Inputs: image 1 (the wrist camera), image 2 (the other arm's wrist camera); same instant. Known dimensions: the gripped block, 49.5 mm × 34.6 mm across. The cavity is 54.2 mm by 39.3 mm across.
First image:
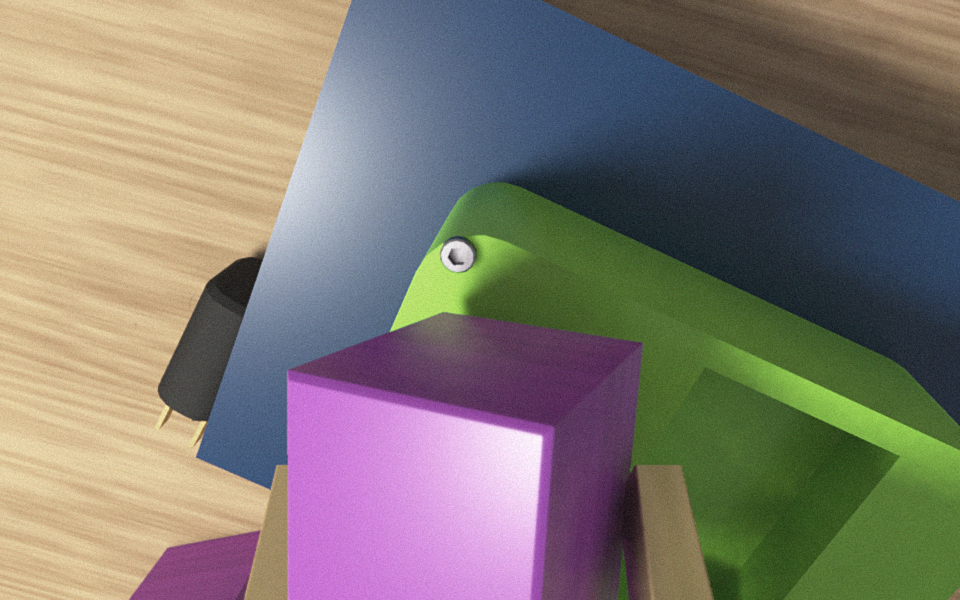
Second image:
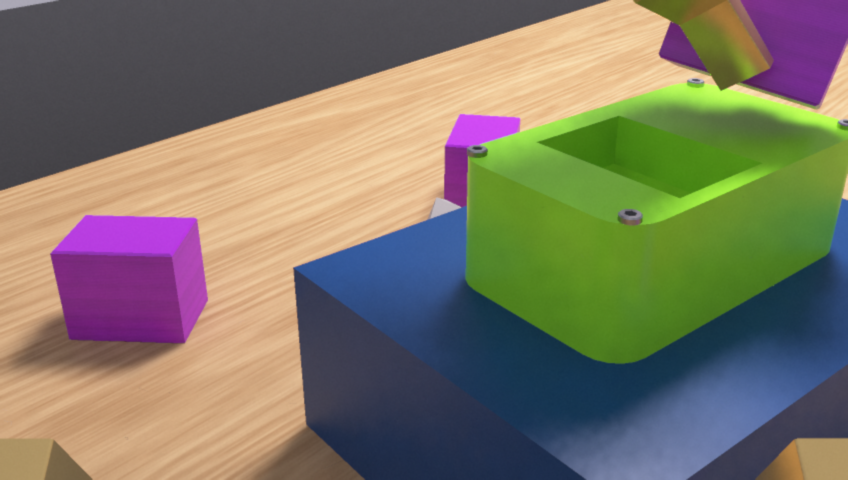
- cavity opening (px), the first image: [723, 521]
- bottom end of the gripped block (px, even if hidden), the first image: [529, 466]
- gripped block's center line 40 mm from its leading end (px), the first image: [410, 585]
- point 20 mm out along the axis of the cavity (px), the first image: [747, 598]
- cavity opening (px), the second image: [646, 152]
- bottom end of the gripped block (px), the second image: [740, 84]
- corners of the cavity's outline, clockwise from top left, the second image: [536, 142], [619, 115], [762, 163], [679, 198]
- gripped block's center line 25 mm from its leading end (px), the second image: [771, 7]
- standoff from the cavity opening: 1.4 cm
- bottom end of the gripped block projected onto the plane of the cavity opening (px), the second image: [733, 124]
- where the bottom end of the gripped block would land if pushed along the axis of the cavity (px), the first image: [532, 424]
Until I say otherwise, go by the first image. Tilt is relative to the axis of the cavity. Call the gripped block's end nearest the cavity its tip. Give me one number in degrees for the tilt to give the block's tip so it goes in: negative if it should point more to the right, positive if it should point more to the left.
+17°
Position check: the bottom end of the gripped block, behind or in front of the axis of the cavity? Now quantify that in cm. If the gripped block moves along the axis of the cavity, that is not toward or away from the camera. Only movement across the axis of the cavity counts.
in front, 2.6 cm
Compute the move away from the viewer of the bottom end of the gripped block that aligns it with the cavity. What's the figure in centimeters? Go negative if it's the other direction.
2.6
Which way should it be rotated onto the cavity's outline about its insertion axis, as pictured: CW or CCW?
CW
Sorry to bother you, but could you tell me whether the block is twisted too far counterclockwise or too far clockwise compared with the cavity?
Counterclockwise
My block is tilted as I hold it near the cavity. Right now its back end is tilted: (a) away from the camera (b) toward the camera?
b
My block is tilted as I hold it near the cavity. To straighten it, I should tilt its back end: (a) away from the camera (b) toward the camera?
a
